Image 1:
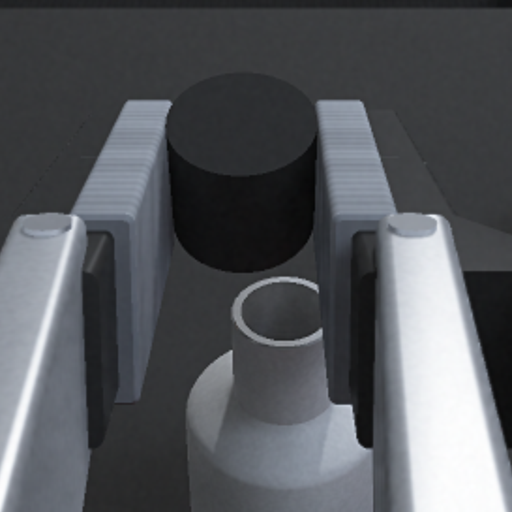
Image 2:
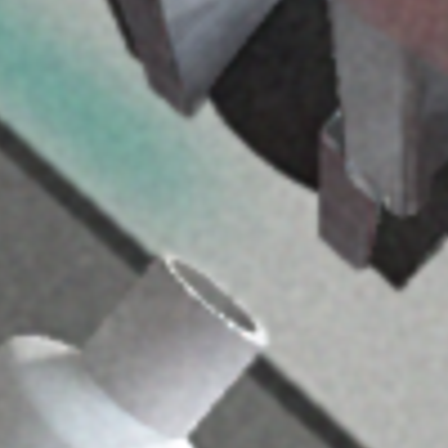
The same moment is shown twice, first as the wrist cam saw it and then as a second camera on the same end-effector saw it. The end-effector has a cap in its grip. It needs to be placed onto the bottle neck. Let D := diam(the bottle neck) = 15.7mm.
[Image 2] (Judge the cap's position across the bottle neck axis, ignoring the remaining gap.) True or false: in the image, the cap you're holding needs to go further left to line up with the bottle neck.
False

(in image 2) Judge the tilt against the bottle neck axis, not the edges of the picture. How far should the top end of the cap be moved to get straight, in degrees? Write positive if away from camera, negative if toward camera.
+11.0°

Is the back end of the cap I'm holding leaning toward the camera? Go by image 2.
Yes.

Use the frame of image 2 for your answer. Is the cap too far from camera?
No

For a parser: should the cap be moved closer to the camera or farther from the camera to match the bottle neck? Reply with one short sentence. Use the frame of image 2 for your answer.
It should be moved farther from the camera.
